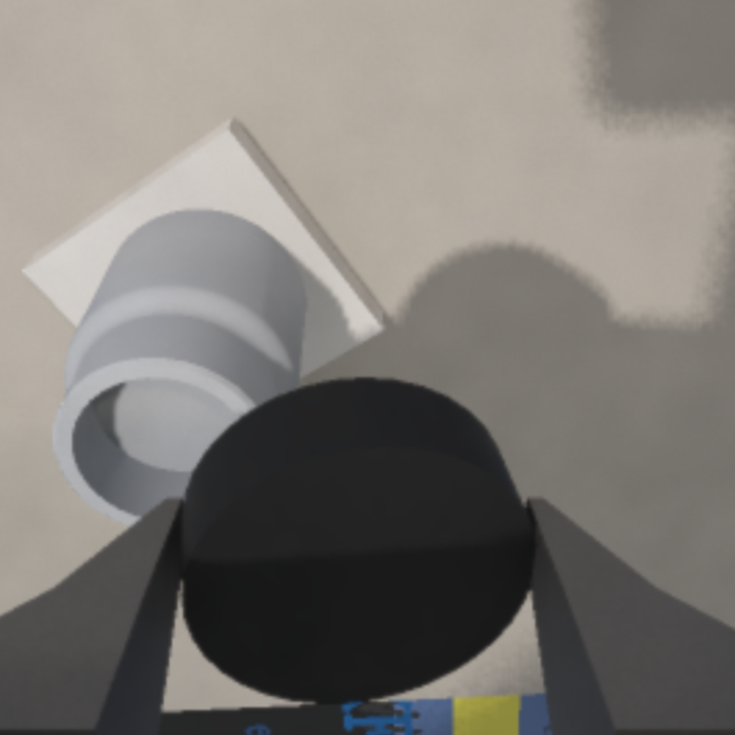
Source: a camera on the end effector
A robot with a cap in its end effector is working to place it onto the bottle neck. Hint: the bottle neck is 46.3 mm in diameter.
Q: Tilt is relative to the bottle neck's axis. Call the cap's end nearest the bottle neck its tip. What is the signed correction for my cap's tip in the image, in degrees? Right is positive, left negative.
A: 8.8°

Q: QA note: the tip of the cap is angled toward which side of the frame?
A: Left

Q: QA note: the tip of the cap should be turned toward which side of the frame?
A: Right

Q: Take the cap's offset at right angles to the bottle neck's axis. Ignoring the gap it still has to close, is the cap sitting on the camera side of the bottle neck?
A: Yes

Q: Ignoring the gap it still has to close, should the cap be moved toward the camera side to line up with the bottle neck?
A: No

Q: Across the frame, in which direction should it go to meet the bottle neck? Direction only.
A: left

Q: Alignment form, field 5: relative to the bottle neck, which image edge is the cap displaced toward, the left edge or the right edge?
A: Right edge
